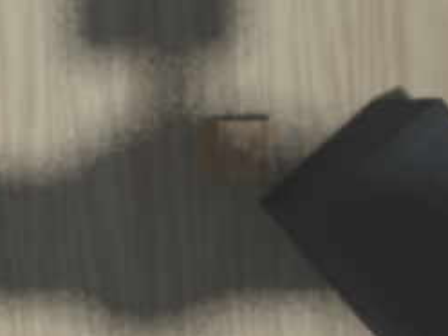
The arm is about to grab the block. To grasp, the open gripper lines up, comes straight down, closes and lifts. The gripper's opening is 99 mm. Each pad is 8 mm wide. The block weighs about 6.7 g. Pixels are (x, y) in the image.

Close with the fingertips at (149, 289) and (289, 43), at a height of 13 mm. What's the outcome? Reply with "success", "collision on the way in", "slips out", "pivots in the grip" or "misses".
success
